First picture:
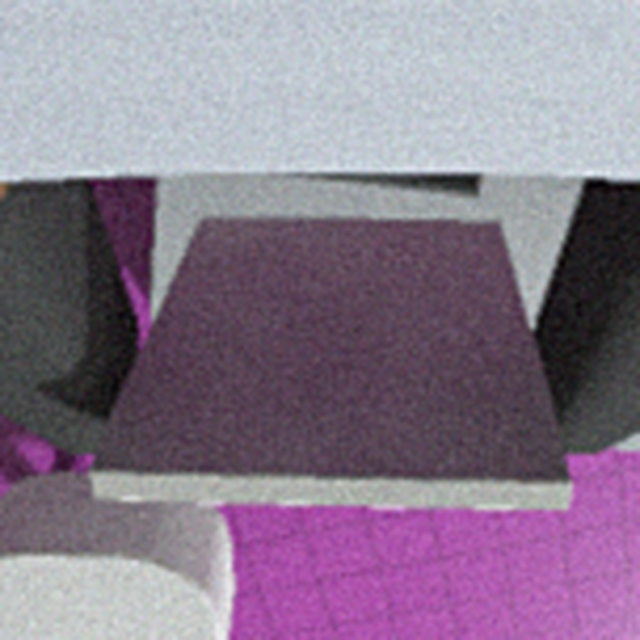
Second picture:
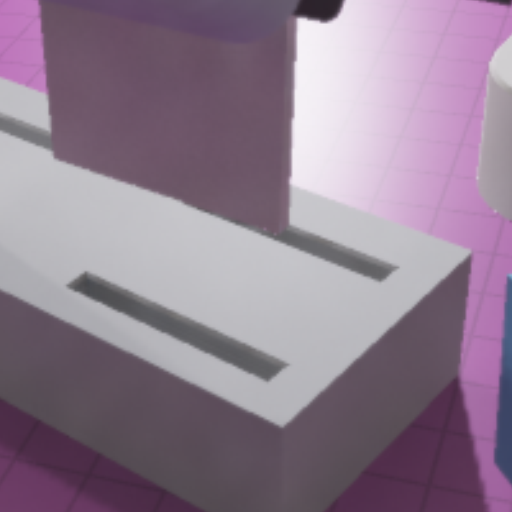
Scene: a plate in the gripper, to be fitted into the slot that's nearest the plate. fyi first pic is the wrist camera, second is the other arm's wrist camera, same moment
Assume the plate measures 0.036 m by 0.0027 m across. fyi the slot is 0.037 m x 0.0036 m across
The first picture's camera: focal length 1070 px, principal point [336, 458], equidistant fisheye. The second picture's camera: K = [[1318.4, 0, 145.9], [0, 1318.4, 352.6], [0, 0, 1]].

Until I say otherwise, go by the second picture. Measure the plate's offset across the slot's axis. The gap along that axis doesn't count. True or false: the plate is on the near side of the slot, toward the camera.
False

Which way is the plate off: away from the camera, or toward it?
away

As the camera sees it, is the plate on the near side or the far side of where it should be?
the far side

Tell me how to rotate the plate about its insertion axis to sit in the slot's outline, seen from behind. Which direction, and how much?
Clockwise, 7 degrees

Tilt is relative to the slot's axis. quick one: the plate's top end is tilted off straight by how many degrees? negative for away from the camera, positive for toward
+2°

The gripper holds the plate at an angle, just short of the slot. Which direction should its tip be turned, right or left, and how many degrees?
Right, 2 degrees

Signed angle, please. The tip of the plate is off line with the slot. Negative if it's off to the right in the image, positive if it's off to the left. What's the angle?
2°
